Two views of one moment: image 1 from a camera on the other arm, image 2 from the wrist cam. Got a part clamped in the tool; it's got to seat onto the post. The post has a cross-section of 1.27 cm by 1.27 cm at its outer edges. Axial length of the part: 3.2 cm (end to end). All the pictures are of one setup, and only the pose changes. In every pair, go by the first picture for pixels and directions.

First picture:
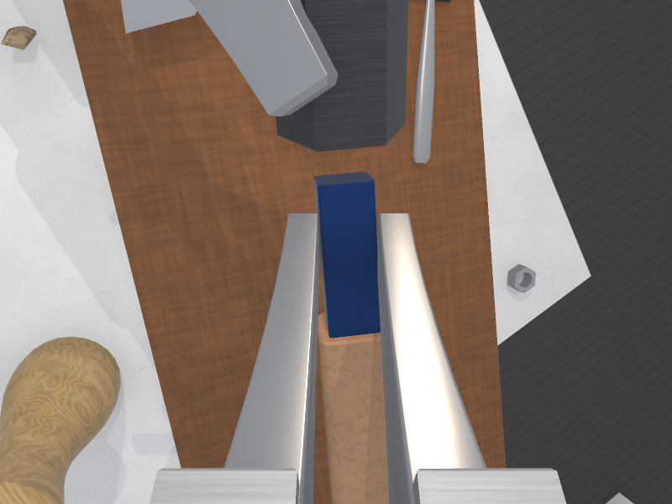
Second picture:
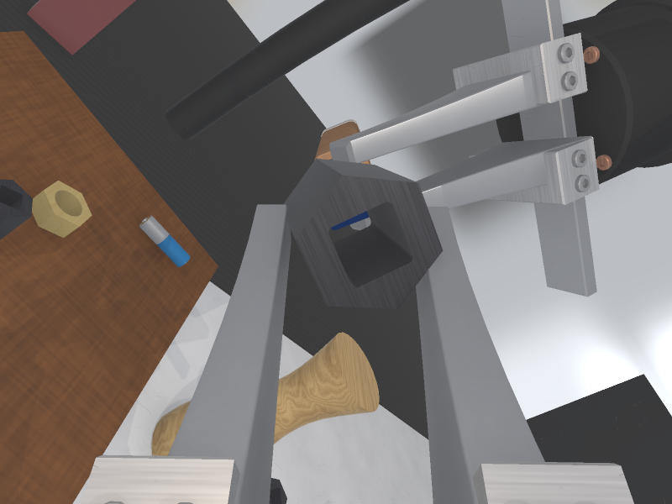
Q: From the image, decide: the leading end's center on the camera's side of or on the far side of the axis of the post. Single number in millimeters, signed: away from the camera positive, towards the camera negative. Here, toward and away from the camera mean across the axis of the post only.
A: 2
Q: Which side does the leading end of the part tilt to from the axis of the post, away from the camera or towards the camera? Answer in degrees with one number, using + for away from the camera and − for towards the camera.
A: 12
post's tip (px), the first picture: [342, 178]

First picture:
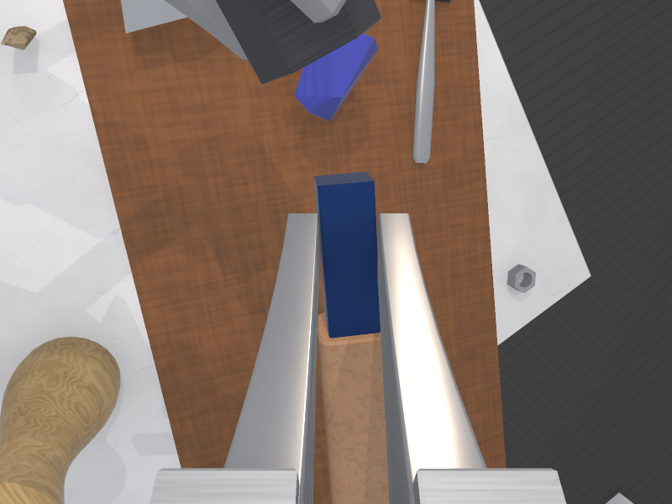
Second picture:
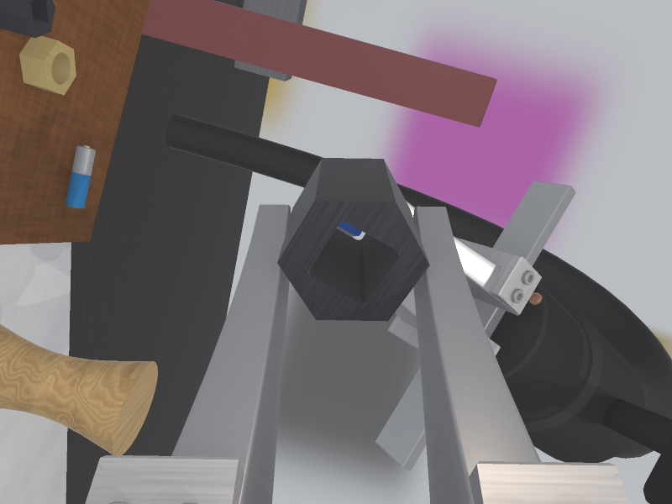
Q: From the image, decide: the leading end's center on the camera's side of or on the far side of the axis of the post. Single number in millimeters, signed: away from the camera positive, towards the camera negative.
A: 2
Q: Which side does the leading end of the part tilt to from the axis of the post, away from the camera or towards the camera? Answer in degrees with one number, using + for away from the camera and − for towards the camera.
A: 8
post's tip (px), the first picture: [342, 178]

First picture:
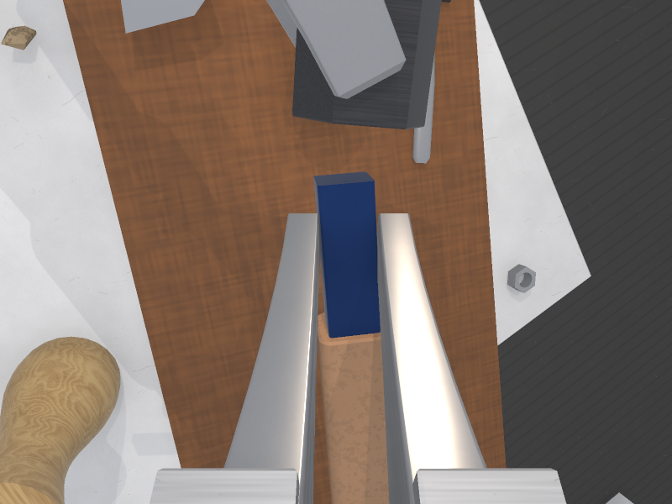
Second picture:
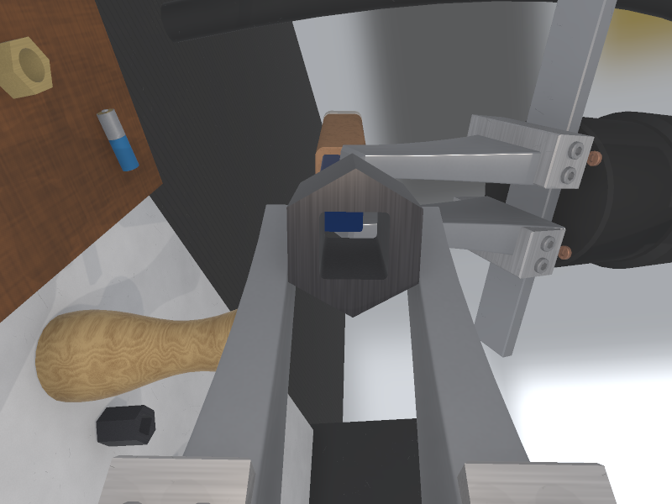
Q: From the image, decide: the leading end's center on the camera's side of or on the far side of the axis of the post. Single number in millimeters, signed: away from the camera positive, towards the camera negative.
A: -2
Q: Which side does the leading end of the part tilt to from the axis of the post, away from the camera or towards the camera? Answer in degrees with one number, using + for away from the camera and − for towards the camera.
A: -1
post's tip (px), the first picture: [342, 178]

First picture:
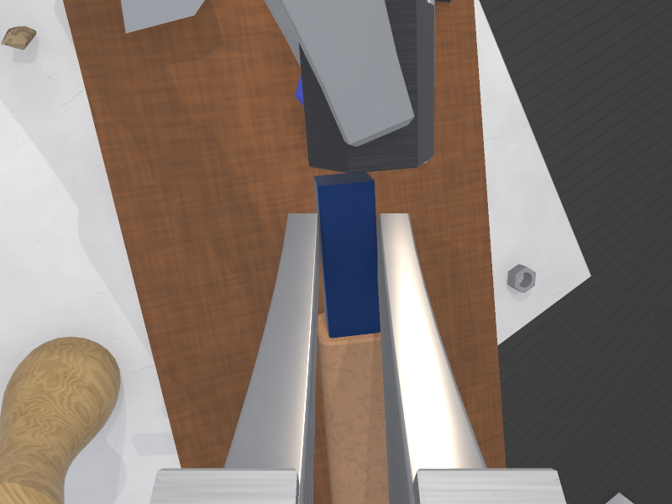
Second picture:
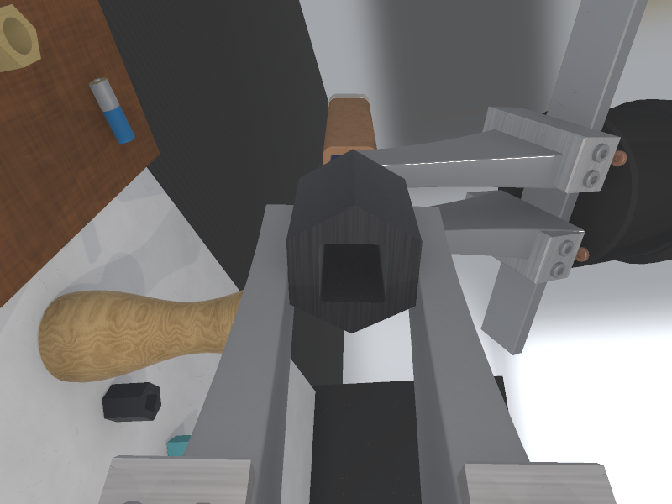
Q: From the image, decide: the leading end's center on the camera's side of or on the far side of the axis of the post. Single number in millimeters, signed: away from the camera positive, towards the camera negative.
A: 1
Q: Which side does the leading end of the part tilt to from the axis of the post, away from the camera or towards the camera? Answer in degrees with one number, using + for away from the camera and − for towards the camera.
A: 0
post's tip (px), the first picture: [342, 178]

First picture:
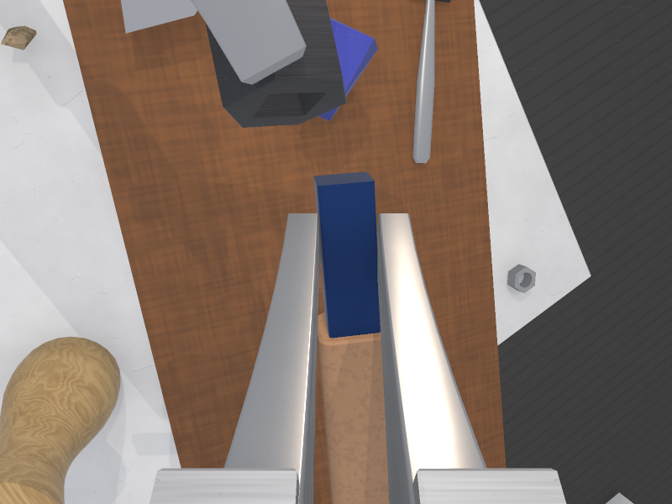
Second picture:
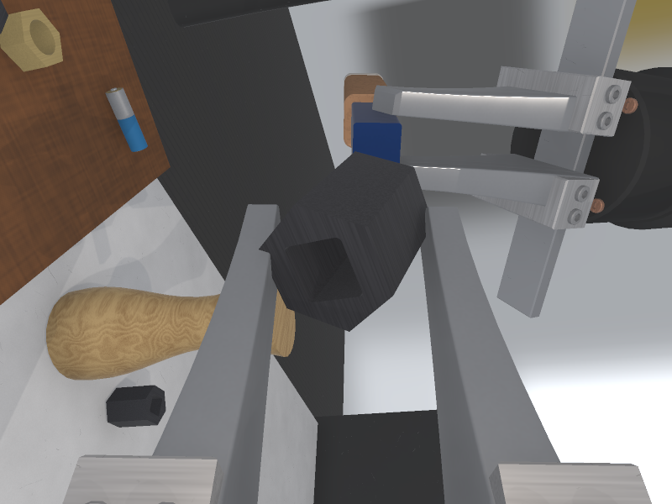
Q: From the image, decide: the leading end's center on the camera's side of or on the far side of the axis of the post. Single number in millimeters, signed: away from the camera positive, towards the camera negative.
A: 0
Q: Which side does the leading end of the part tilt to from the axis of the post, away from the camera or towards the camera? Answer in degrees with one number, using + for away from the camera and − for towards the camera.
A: -22
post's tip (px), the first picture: [342, 178]

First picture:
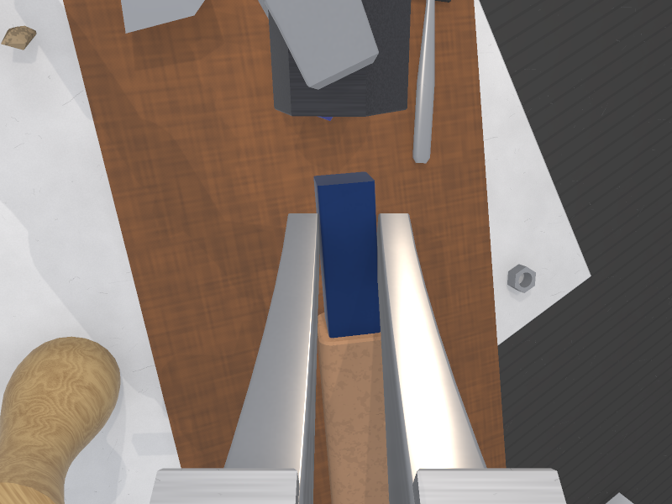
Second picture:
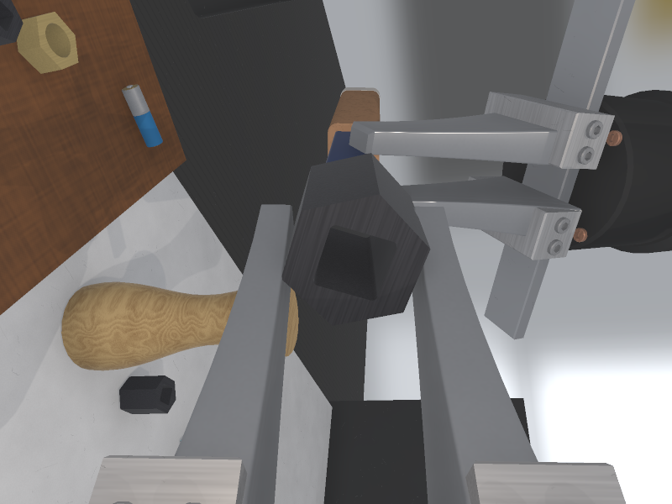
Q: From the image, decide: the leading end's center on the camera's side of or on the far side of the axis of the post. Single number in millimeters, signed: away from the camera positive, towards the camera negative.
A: -2
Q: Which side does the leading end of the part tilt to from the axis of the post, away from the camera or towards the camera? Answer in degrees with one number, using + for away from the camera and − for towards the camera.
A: 3
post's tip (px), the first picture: [342, 178]
